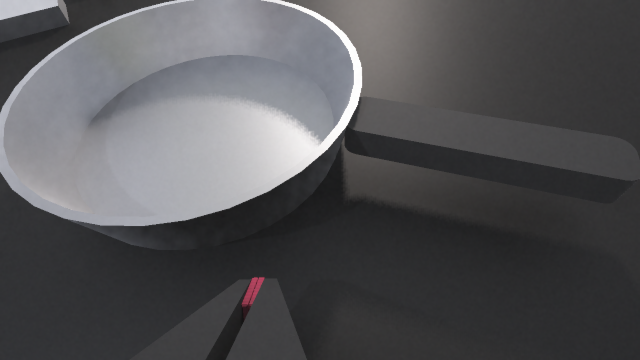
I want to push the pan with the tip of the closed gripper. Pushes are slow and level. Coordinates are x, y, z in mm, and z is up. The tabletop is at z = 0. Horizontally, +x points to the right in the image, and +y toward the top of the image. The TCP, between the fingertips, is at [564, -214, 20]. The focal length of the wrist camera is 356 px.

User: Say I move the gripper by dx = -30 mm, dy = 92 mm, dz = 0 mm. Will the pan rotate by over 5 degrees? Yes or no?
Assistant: No

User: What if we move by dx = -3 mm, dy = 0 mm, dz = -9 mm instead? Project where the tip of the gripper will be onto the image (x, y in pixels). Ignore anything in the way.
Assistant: [254, 305]

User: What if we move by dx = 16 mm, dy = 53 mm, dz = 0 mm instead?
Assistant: [312, 169]

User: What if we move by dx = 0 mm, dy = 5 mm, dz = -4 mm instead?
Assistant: [263, 286]

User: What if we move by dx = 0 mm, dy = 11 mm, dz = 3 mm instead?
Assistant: [262, 260]
